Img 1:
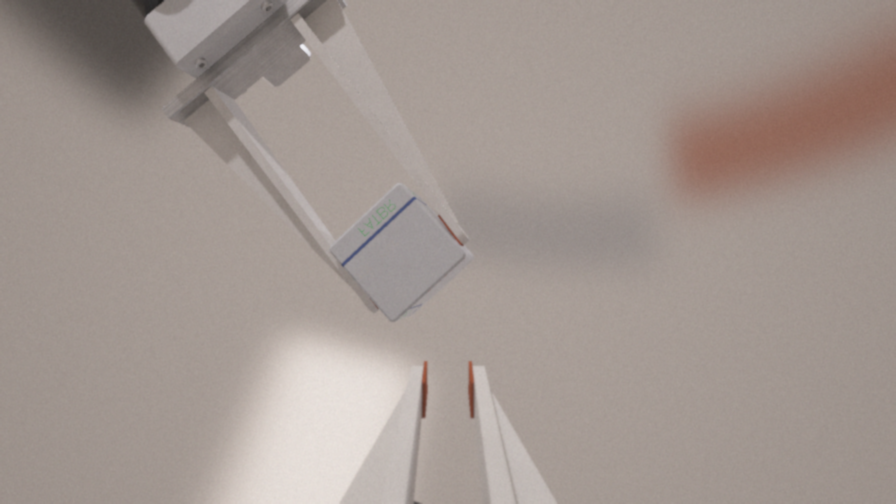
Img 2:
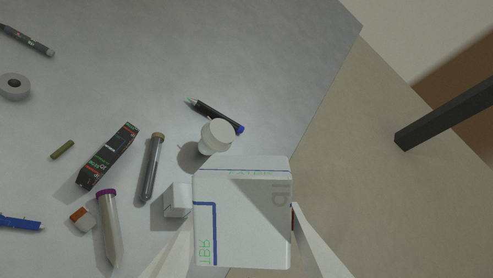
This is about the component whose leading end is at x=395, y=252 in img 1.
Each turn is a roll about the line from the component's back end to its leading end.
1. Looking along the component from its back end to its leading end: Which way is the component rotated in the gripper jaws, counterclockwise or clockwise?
Clockwise
